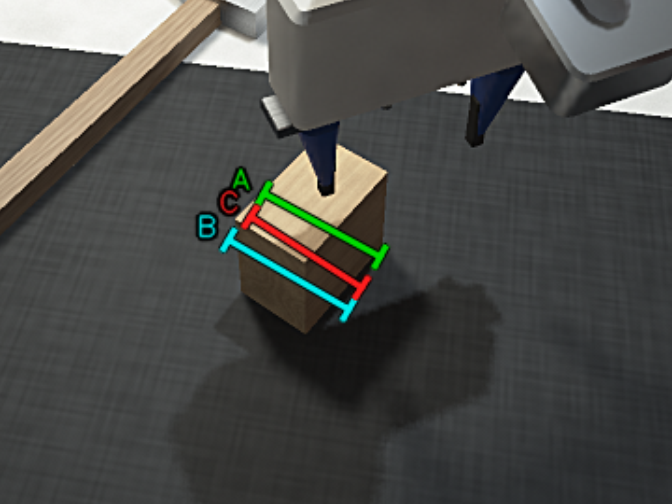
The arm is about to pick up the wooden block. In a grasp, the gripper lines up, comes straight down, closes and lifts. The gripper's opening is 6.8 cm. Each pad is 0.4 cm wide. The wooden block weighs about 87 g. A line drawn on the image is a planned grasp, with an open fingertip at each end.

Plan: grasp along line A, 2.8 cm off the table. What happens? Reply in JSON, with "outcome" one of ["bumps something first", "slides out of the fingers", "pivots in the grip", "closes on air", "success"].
{"outcome": "success"}
